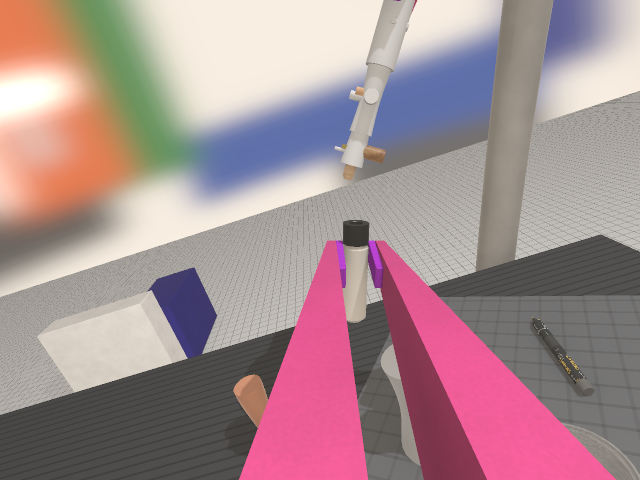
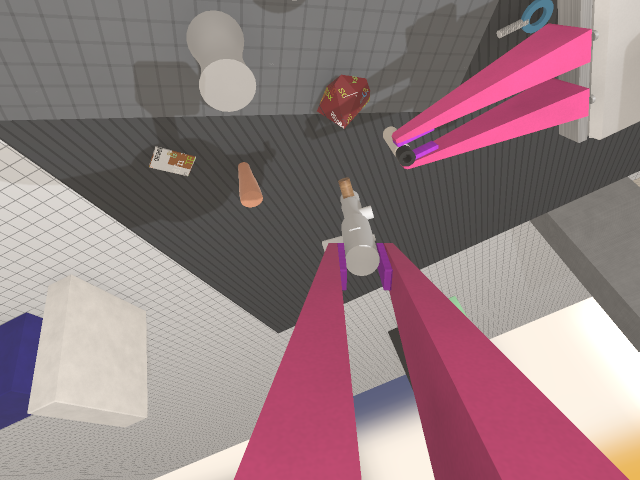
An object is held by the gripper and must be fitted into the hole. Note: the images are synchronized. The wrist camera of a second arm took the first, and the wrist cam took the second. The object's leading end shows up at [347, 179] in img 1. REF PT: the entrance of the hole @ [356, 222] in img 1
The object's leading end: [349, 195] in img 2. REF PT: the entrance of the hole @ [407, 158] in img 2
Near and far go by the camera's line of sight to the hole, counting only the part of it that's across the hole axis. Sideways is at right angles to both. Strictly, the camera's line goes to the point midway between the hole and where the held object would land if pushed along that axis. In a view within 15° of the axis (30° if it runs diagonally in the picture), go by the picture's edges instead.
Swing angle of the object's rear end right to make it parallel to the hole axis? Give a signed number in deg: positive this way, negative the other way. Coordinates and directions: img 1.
-15
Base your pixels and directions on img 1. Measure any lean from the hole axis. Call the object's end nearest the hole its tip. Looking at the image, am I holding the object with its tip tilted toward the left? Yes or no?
Yes
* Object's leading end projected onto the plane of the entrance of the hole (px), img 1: [346, 203]
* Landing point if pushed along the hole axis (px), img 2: [345, 186]
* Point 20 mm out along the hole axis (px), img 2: [419, 175]
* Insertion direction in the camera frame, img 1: [0.00, 0.96, 0.28]
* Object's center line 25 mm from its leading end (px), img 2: [352, 210]
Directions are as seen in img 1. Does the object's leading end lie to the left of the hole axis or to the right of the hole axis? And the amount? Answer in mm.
3.9 mm left
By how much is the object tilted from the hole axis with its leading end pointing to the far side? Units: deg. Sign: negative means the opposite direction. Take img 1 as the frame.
-3
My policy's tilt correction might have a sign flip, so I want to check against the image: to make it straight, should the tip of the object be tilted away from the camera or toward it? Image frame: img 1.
The tip should be tilted away from the camera.
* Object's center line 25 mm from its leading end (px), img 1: [364, 121]
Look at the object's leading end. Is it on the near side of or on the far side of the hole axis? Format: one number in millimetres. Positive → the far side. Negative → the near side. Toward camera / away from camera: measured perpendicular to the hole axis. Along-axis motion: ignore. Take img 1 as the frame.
35.7
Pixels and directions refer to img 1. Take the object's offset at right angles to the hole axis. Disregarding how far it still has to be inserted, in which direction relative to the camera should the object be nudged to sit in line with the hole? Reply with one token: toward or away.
toward
